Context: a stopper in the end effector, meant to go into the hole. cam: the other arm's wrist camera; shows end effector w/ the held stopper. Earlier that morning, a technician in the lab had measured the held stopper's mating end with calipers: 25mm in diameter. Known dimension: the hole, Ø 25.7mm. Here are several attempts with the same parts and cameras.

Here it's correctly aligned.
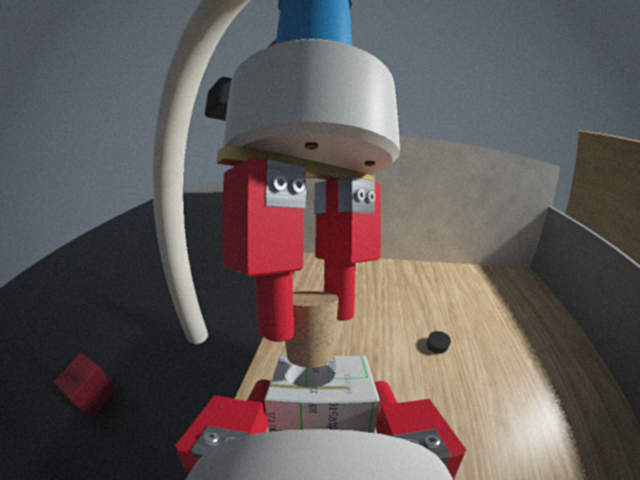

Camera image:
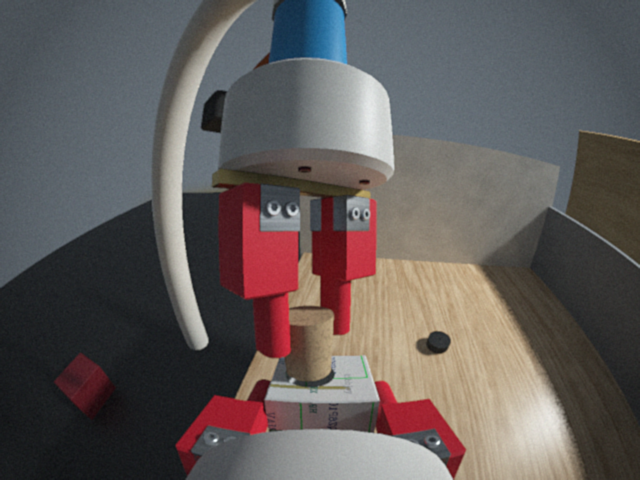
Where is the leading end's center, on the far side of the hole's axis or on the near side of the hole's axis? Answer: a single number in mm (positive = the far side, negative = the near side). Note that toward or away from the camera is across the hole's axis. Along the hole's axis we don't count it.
1.8
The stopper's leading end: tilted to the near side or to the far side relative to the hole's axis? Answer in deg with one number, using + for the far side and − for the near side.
2
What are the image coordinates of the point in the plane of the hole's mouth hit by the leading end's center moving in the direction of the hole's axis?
[308, 371]

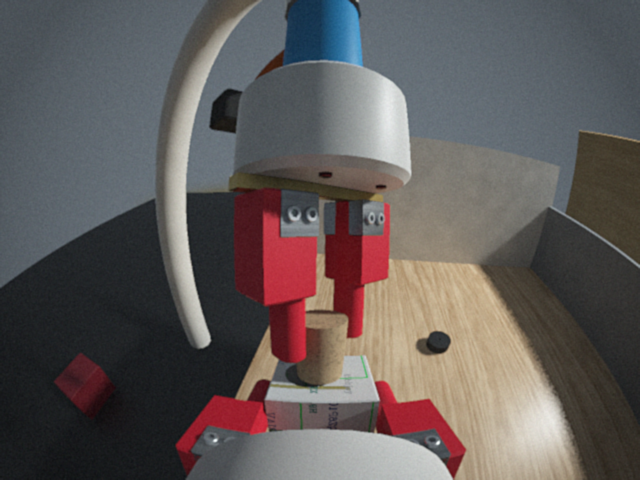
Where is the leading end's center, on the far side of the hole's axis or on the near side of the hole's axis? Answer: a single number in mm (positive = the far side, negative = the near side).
0.9
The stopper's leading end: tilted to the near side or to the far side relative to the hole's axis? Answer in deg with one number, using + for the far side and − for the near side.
0
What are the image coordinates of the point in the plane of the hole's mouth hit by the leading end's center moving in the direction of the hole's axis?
[319, 372]

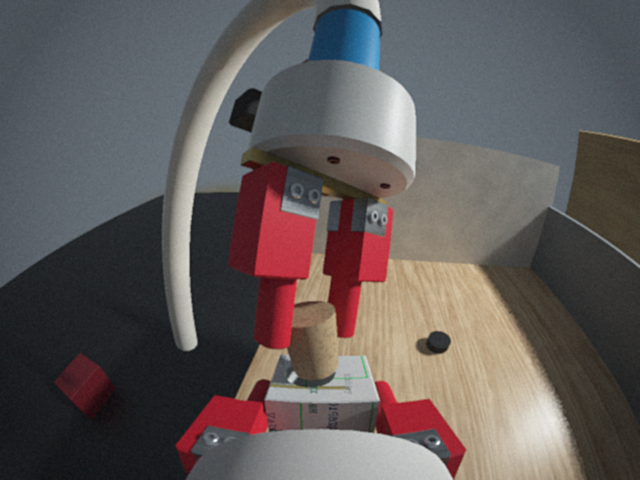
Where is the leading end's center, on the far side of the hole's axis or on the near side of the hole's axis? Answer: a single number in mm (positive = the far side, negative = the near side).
0.3
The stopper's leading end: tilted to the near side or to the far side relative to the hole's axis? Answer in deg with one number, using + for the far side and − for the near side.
7
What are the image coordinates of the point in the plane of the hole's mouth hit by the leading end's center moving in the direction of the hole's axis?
[315, 373]

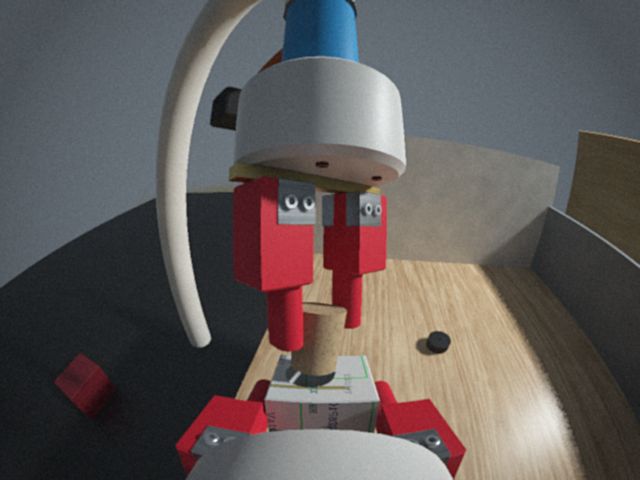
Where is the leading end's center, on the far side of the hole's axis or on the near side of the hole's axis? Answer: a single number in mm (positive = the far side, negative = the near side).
1.0
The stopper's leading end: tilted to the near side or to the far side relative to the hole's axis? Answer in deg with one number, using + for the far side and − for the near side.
-6
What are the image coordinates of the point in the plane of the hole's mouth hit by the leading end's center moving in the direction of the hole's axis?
[313, 372]

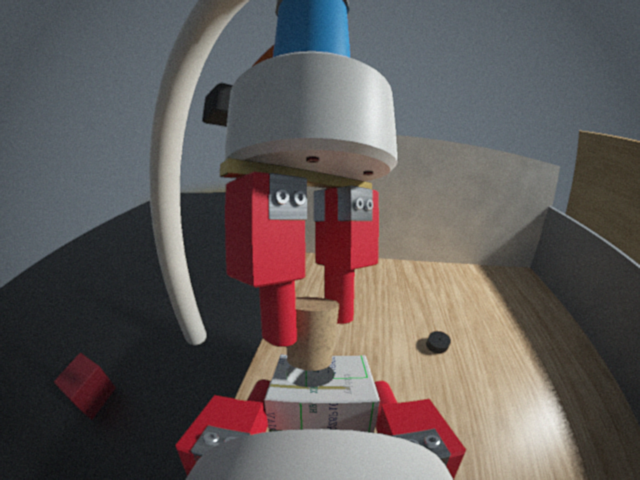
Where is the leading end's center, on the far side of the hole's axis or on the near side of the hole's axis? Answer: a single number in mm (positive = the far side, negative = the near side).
3.2
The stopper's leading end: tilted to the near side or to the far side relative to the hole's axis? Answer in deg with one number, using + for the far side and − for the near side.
-2
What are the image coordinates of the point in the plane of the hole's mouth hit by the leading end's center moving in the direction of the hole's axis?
[309, 370]

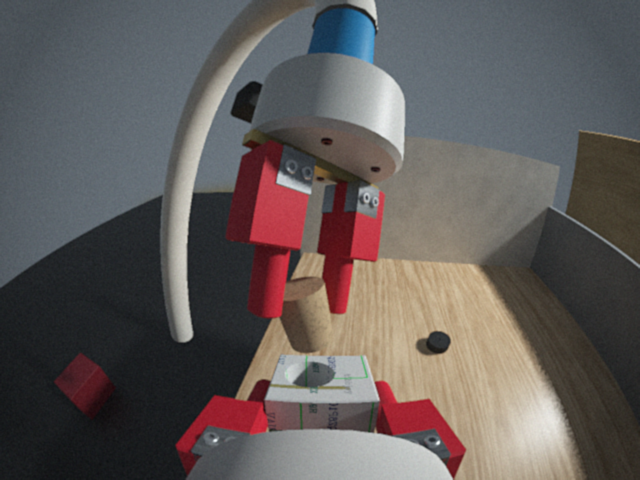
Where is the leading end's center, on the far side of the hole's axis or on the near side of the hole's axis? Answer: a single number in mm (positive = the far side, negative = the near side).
9.3
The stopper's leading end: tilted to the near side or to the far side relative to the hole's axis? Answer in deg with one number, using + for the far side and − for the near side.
10
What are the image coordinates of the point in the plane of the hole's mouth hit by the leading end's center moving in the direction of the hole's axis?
[311, 364]

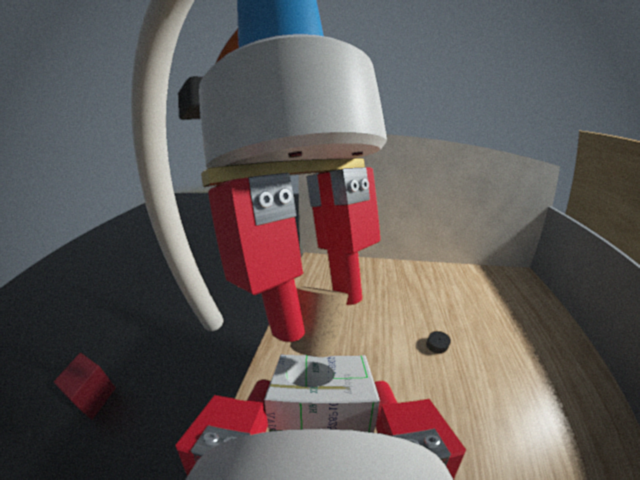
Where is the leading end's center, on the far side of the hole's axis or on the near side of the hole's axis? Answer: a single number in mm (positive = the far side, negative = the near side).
4.5
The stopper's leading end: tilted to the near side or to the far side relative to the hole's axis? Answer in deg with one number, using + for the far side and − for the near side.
-9
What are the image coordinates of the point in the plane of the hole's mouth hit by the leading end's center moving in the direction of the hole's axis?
[312, 369]
